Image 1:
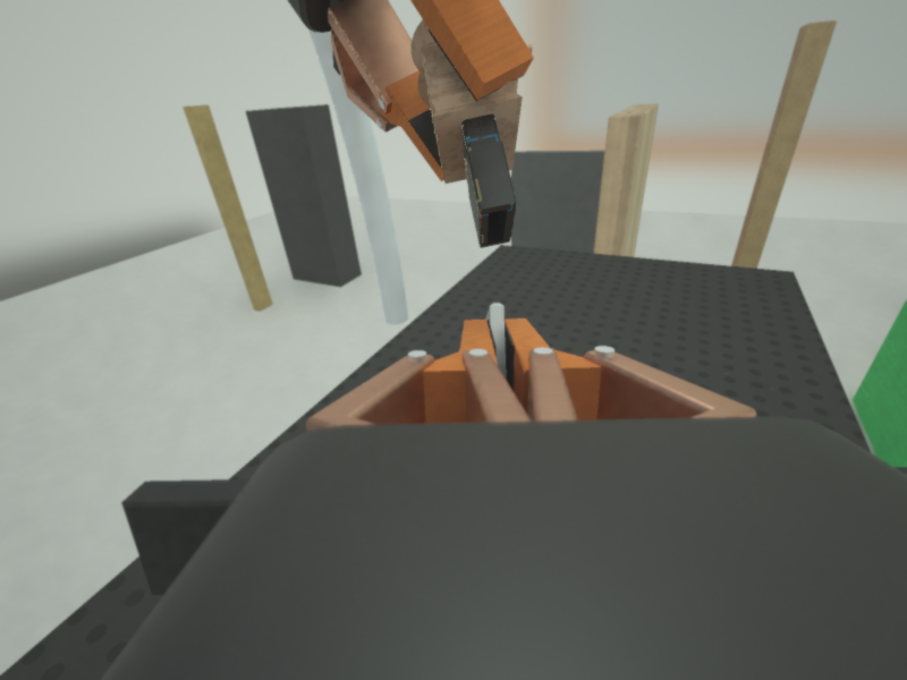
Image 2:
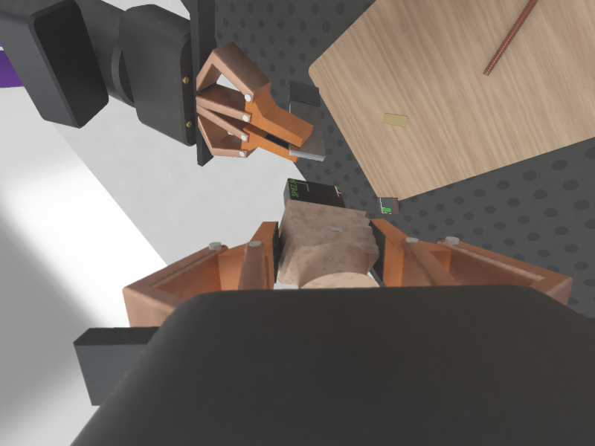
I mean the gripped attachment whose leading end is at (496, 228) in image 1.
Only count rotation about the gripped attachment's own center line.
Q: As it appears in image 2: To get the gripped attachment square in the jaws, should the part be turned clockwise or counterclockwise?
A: Counterclockwise
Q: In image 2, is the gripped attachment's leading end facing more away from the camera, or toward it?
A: Away
